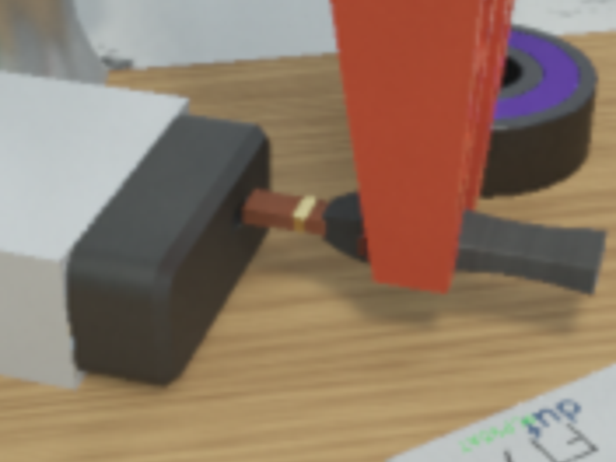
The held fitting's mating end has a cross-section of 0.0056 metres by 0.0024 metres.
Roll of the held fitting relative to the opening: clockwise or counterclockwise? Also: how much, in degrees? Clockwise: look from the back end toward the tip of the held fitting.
Hard to tell from this view: somewhere between 22.0° clockwise and 21.0° counterclockwise. A closer look or another angle would help.

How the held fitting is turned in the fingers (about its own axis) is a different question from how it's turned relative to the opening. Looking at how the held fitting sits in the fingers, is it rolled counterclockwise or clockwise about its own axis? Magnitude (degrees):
Hard to tell from this view: probably between 35.0° clockwise and 8.0° counterclockwise. A closer look or another angle would help.

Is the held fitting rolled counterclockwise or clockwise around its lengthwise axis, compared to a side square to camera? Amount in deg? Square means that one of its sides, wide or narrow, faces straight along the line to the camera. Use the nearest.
Can't tell exactly from this view: probably between 15.0° counterclockwise and 58.0° counterclockwise. A closer look or another angle would help.

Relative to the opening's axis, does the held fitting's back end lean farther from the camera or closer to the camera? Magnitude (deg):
0.0°

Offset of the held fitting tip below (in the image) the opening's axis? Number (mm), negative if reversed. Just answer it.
-1.5

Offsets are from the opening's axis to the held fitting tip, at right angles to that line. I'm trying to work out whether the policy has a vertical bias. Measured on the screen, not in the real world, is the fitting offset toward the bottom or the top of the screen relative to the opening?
Top
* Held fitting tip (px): (249,205)
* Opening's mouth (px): (239,214)
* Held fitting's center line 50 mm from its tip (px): (591,260)
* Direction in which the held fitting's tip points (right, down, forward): [-0.96, -0.16, 0.24]
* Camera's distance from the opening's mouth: 21.8 cm
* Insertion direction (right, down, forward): [-0.96, -0.16, 0.24]
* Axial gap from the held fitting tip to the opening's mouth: 1.3 mm
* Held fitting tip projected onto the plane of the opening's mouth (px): (240,204)
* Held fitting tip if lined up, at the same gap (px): (248,216)
